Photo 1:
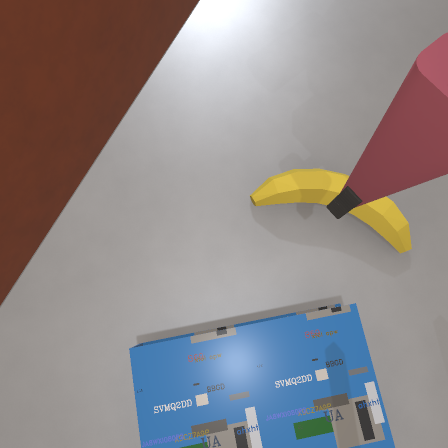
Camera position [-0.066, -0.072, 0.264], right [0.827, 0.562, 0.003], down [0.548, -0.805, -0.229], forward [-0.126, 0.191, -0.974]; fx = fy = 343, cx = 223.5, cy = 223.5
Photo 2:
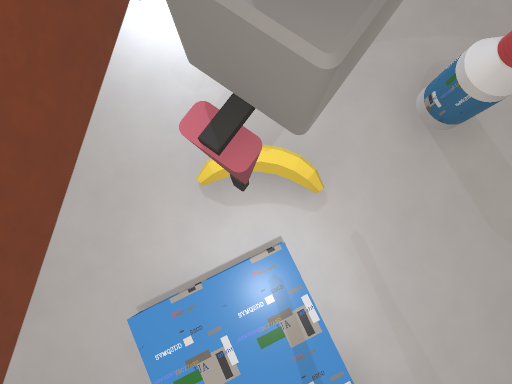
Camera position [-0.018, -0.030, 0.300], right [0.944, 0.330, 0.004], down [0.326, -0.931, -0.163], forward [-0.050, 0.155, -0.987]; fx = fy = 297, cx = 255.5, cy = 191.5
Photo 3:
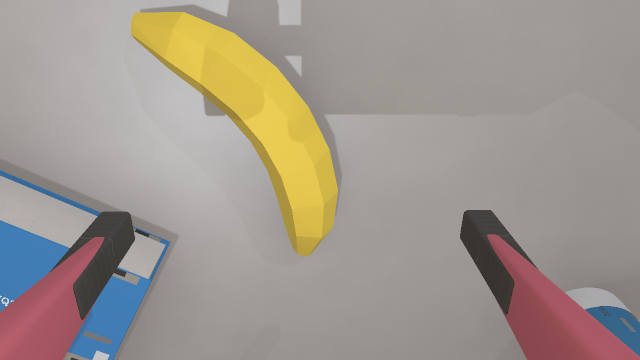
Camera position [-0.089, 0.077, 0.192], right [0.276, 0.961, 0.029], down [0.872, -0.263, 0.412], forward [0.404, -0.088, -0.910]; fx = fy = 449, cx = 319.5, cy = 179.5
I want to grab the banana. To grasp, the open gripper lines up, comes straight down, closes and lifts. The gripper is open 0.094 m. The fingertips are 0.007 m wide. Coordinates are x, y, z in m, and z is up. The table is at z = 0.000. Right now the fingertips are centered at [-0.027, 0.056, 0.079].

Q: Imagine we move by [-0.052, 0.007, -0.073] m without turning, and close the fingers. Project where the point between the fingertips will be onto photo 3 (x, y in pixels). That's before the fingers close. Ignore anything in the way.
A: [278, 13]

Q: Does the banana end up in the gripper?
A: No
